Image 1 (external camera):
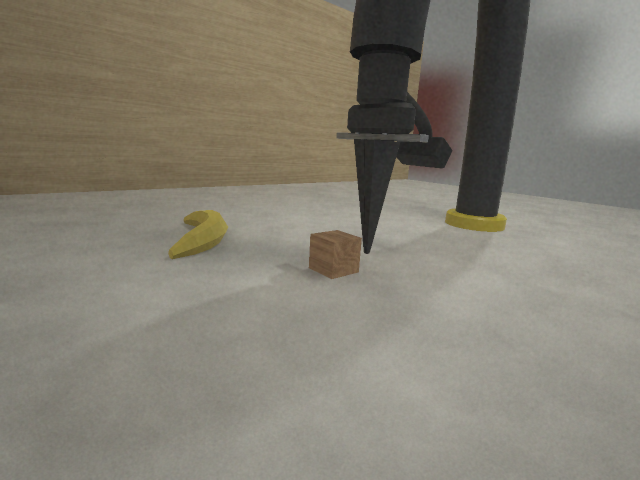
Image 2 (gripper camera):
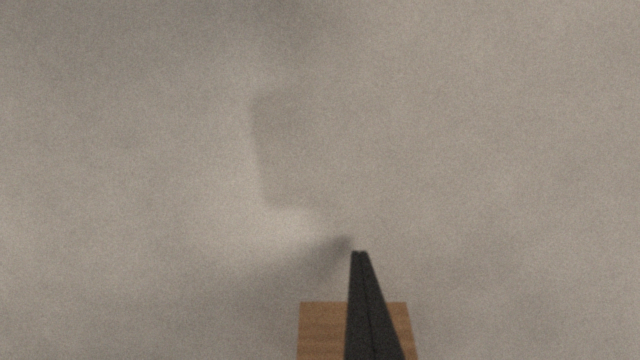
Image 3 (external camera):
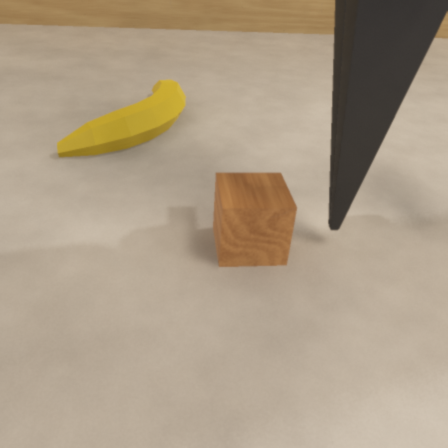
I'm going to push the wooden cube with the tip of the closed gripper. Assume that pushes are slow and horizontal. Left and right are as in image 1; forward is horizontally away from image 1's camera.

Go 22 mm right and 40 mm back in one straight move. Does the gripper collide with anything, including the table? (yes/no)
no
